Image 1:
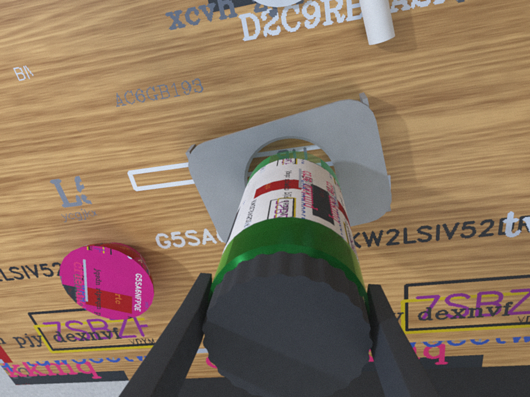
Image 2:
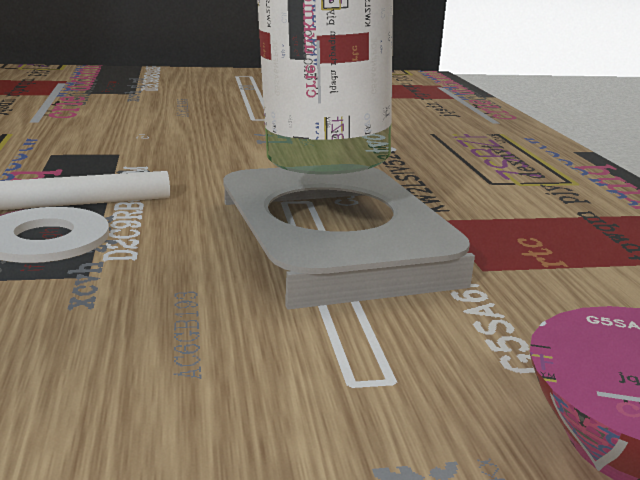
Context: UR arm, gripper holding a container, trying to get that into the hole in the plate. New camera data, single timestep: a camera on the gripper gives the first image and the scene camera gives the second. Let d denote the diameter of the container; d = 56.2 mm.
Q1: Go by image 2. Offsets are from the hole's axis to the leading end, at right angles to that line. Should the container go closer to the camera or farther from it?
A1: Closer
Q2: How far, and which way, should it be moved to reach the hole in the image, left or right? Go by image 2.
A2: 2.3 mm right
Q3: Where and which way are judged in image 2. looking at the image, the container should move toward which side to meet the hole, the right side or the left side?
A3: the right side
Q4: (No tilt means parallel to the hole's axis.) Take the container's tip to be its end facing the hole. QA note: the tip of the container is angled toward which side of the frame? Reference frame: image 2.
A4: Right
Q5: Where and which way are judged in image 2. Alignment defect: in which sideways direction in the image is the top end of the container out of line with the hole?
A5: Left
